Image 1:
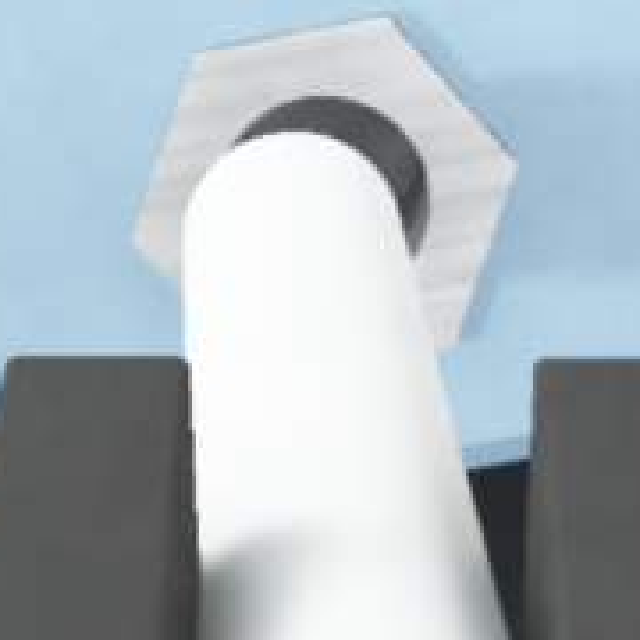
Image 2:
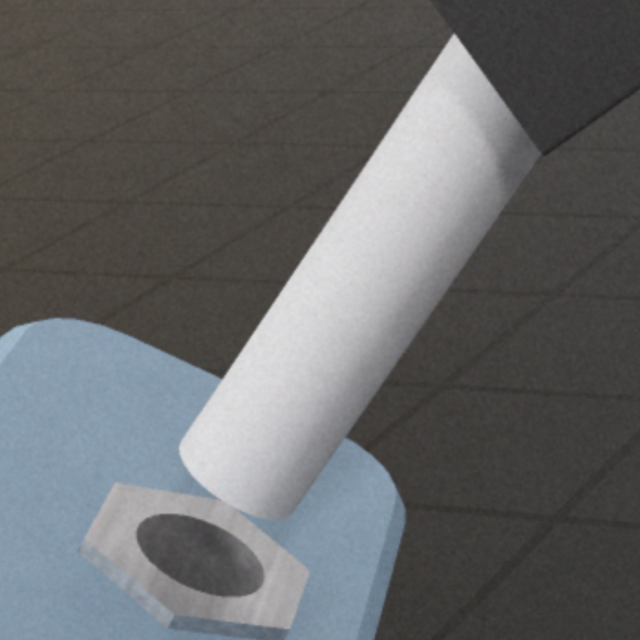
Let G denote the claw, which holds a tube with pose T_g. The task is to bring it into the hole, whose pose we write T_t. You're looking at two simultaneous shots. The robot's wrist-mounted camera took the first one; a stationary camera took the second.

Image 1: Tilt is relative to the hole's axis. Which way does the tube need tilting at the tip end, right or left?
Right
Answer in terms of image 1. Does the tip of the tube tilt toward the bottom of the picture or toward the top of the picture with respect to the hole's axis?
up
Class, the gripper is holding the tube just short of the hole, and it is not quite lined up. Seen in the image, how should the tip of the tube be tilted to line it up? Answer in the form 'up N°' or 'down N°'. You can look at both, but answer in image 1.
down 7°
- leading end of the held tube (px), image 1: x=292, y=236
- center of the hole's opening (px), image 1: x=323, y=201
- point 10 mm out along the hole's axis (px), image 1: x=320, y=238
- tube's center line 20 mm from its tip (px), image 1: x=311, y=373
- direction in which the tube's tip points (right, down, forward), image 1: [-0.04, -0.23, 0.97]
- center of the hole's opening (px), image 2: x=201, y=554
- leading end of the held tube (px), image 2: x=237, y=476
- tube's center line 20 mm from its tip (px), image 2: x=362, y=293
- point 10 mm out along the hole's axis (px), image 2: x=247, y=462
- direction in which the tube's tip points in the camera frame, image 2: [-0.57, 0.78, 0.25]
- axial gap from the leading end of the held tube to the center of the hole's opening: 9.1 mm
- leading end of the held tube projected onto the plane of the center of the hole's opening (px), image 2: x=195, y=561
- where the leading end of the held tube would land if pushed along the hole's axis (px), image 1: x=296, y=203
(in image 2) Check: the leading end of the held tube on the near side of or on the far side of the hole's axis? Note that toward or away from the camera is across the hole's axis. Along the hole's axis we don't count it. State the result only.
near side
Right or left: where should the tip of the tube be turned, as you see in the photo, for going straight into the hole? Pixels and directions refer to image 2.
right
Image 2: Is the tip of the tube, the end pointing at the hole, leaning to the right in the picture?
No
